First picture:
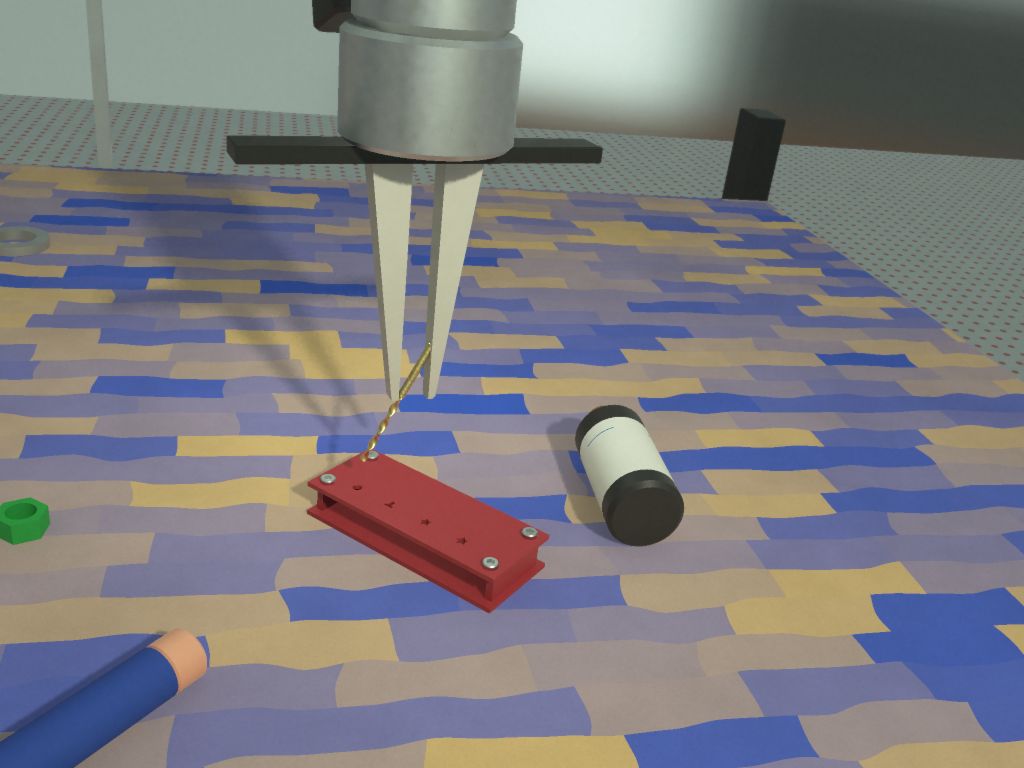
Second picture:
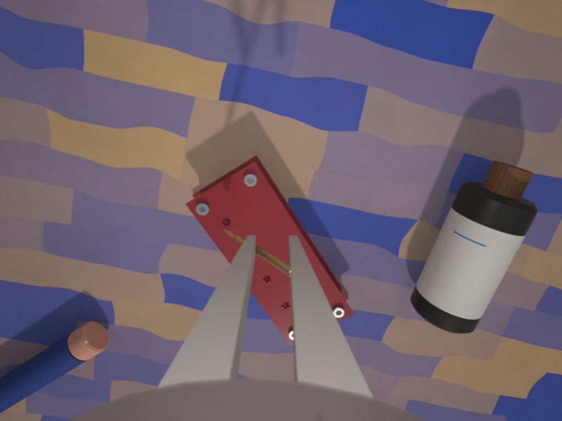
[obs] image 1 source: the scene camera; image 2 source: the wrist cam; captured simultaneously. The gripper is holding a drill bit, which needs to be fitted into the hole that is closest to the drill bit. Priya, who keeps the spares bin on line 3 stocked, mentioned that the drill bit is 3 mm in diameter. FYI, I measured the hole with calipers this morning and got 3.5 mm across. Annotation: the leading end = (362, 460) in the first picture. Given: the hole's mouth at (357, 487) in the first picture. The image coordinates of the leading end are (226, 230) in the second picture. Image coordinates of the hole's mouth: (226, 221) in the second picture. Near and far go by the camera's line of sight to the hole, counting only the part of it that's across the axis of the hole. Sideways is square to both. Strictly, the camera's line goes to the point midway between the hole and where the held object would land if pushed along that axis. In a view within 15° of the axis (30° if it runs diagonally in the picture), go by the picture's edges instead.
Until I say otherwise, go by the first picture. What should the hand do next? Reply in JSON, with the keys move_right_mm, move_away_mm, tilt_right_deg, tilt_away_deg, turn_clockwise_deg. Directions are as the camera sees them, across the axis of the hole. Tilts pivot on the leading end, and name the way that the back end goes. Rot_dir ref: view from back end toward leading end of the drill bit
{"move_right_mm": -1.5, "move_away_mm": -1.4, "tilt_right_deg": -27, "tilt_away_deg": -16, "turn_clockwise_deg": 0}
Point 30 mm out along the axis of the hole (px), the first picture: (360, 420)
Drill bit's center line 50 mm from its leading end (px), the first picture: (428, 349)
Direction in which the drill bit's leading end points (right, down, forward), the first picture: [-0.52, 0.85, 0.10]
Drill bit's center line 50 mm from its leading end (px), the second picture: (289, 270)
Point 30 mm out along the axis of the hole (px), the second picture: (215, 251)
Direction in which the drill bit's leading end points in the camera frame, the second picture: [-0.51, -0.21, 0.84]
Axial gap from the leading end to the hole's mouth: 1.16 cm
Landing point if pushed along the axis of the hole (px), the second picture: (230, 220)
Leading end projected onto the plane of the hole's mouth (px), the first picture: (361, 485)
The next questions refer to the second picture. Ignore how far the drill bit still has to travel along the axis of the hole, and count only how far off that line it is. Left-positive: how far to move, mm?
1.4 mm
